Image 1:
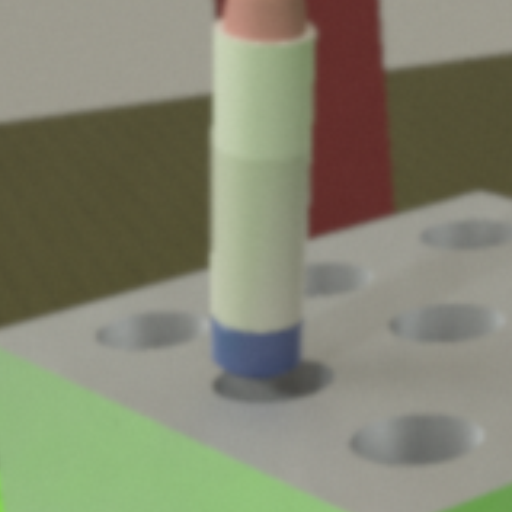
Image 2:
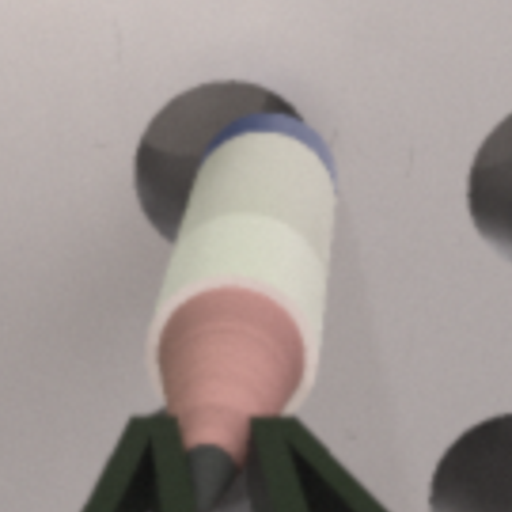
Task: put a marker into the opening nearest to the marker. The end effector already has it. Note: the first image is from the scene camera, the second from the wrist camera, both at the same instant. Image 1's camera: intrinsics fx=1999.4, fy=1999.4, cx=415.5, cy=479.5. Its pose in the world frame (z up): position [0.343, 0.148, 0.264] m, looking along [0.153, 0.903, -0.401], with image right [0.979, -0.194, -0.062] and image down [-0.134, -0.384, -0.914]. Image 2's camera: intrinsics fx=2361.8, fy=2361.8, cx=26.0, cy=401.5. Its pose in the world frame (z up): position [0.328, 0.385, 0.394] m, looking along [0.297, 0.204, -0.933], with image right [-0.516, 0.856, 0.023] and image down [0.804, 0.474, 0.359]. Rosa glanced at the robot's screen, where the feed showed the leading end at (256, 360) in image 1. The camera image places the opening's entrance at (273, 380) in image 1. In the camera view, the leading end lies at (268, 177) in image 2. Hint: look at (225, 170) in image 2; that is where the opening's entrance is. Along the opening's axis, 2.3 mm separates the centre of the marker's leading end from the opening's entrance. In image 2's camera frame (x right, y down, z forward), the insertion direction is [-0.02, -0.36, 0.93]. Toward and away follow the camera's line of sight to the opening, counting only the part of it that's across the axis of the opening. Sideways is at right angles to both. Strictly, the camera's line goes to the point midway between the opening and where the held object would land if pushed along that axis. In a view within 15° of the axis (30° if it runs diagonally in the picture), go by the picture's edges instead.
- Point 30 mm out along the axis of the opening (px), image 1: (255, 194)
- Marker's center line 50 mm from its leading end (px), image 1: (264, 54)
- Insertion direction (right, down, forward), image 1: [0.06, 0.91, 0.40]
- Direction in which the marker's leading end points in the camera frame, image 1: [-0.06, 0.86, 0.51]
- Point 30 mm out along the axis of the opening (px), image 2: (258, 256)
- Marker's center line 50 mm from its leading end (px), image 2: (234, 340)
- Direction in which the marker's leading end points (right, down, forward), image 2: [0.15, -0.37, 0.92]
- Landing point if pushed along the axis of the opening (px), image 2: (265, 171)
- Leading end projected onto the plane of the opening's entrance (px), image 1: (257, 373)

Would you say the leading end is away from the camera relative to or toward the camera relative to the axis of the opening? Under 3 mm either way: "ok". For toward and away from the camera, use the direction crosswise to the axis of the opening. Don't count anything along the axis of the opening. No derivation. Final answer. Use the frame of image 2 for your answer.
ok

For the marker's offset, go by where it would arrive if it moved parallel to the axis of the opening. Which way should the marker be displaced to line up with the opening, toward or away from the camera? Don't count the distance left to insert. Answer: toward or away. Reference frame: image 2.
toward

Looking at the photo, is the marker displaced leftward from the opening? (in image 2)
No

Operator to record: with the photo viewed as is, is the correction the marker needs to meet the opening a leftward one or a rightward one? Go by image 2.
Leftward

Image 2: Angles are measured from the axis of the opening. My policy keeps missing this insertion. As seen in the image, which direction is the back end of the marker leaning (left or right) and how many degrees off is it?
Left, 9 degrees

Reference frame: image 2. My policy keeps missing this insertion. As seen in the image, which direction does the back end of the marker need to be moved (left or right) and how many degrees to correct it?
Right, 9 degrees

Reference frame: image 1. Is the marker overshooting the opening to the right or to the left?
left

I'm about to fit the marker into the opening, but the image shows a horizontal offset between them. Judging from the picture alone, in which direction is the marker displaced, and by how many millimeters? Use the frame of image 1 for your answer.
Left, 2.4 mm.
